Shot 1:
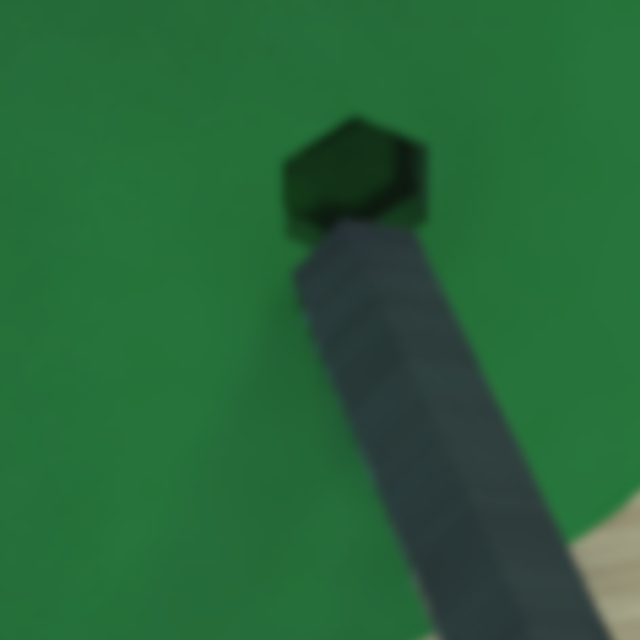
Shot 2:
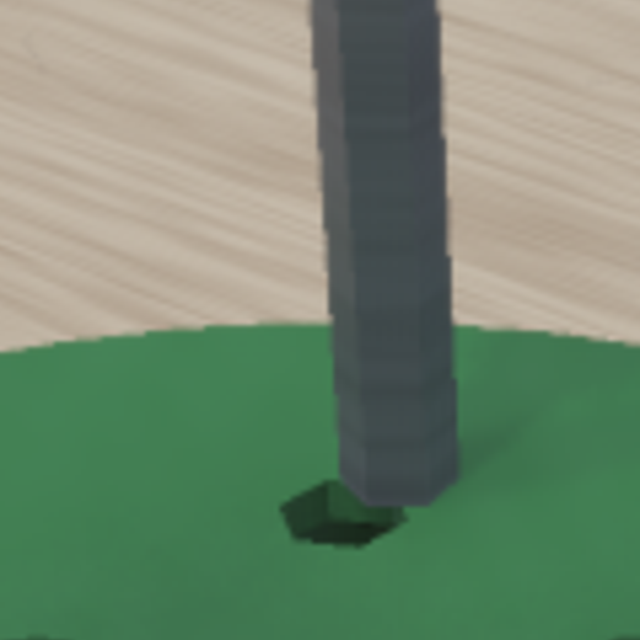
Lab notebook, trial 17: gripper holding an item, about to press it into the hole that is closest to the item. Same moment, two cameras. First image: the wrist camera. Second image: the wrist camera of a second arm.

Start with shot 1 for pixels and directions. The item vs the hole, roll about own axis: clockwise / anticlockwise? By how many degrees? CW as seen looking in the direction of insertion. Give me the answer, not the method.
anticlockwise, 14°

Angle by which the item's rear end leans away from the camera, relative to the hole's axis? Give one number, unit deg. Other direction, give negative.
0

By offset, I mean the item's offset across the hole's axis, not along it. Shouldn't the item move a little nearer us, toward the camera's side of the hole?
Yes

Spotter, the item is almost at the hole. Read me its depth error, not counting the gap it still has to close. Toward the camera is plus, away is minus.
-6 mm
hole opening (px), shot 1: [356, 191]
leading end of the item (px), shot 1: [361, 282]
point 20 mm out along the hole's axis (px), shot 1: [427, 351]
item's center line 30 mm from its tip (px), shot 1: [476, 536]
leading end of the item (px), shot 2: [400, 479]
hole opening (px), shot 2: [343, 513]
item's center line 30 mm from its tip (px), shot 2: [381, 135]
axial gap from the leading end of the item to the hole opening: 0 mm
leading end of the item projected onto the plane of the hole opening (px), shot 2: [400, 481]
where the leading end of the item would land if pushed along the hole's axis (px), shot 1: [361, 281]

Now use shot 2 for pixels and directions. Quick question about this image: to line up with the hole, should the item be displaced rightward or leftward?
It should be displaced leftward.
